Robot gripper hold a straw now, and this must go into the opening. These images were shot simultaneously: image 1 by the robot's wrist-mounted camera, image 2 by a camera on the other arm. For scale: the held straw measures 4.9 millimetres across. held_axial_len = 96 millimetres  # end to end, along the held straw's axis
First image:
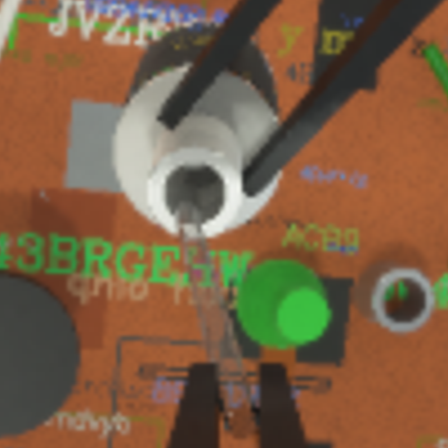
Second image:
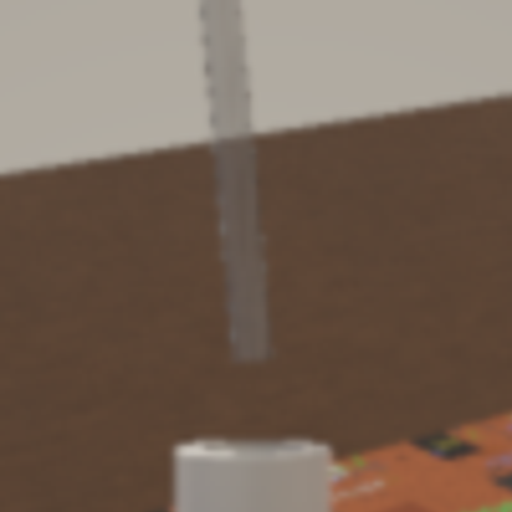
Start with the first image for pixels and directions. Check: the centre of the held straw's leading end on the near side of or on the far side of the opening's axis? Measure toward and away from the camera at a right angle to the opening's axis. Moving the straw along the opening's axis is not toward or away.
far side
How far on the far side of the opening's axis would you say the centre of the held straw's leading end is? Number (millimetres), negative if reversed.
1.8
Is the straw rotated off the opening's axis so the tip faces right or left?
left
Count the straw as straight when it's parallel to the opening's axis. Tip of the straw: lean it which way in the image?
Right
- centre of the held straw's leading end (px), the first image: [186, 216]
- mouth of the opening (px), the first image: [194, 194]
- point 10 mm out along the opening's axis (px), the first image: [193, 207]
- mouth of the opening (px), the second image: [253, 447]
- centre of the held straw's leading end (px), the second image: [253, 359]
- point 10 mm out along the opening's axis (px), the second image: [253, 364]
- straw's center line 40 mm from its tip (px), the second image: [221, 15]
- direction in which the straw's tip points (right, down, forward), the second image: [0.09, 0.97, 0.24]
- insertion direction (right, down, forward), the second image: [0.00, 0.98, 0.18]
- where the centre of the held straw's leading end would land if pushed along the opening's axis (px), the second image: [253, 446]
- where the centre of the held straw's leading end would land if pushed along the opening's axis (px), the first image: [187, 202]
